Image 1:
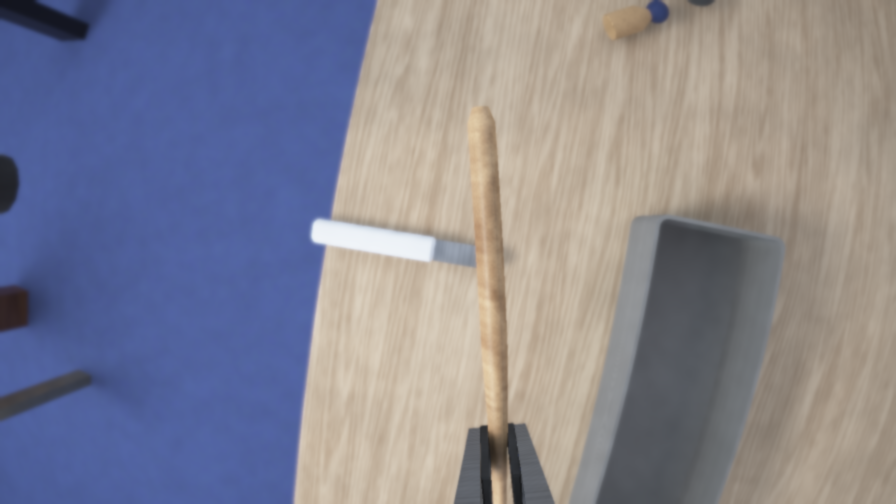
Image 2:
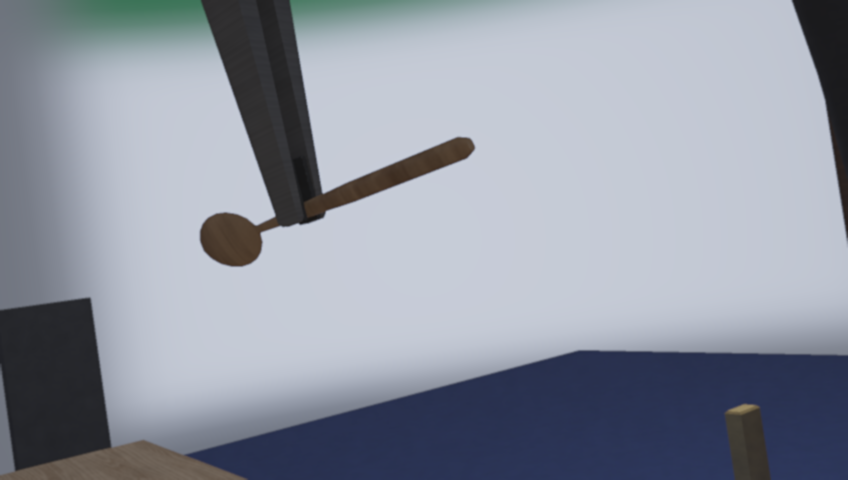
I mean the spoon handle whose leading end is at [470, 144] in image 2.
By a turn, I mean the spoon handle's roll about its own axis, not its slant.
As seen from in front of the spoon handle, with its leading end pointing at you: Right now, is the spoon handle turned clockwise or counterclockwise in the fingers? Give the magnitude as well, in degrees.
24° counterclockwise

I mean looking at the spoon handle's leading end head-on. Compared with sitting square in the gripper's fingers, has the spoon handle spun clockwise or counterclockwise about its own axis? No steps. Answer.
Counterclockwise

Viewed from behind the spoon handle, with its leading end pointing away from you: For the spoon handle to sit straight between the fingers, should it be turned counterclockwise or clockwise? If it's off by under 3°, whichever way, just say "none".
Counterclockwise
